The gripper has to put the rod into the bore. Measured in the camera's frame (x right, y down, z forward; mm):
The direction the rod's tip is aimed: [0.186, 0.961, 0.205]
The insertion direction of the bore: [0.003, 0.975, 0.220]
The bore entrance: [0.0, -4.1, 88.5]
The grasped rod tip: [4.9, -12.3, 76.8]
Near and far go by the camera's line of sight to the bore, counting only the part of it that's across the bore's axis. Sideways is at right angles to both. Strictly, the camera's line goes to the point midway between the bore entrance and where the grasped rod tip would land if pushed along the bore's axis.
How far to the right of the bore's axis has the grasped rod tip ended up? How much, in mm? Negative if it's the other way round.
5.2
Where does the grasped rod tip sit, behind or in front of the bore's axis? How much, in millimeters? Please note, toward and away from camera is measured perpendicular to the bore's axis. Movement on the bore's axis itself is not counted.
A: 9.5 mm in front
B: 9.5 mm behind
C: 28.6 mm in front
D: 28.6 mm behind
A
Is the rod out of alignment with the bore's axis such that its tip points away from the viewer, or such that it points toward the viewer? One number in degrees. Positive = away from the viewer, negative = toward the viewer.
-0.4
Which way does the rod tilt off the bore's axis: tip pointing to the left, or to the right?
right
